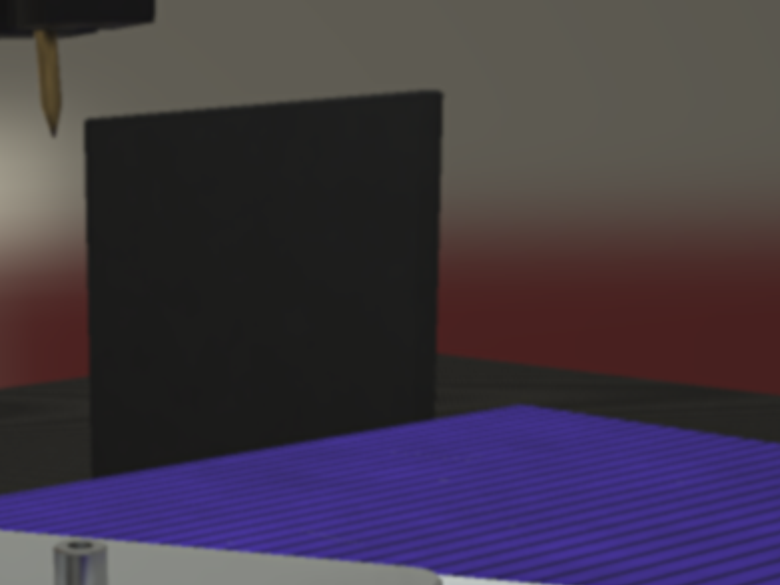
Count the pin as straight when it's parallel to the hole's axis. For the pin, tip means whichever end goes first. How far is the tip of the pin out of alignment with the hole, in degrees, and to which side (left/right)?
3 degrees, right
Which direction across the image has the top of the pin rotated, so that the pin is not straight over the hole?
Left
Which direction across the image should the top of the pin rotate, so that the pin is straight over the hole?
Right
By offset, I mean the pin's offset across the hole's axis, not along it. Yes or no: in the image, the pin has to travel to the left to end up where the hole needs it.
No
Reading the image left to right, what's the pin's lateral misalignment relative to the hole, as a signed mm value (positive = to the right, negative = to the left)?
-2 mm
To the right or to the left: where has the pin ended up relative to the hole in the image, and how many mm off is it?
To the left, 2 mm
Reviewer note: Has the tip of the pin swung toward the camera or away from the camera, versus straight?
The tip has swung 7° toward the camera.
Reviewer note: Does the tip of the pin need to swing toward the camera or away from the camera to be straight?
The tip needs to swing 7° away from the camera.
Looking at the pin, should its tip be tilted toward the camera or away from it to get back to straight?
away
